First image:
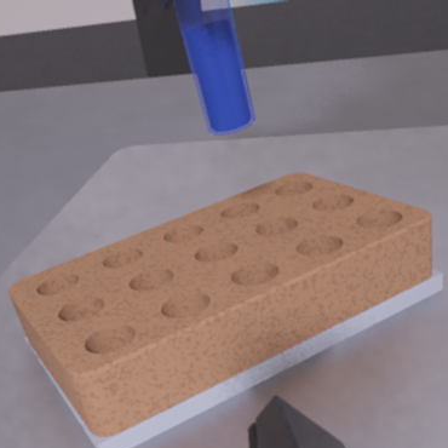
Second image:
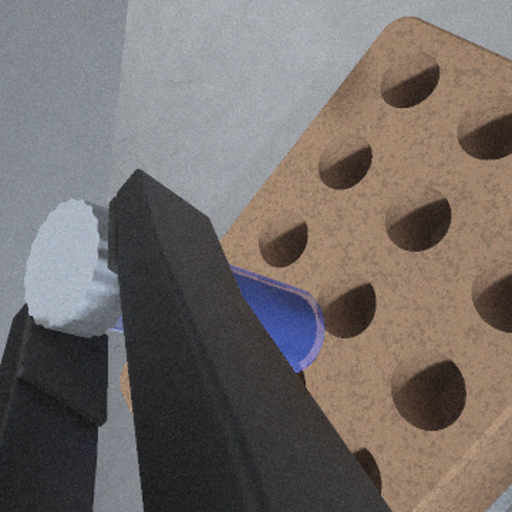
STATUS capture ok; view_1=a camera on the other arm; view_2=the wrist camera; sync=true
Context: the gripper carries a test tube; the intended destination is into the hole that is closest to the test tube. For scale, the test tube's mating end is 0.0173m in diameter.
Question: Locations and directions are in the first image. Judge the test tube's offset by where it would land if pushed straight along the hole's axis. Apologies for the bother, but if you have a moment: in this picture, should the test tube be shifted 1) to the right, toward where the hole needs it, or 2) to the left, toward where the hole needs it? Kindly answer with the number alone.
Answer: 2
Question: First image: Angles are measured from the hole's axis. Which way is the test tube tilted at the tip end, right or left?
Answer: Right
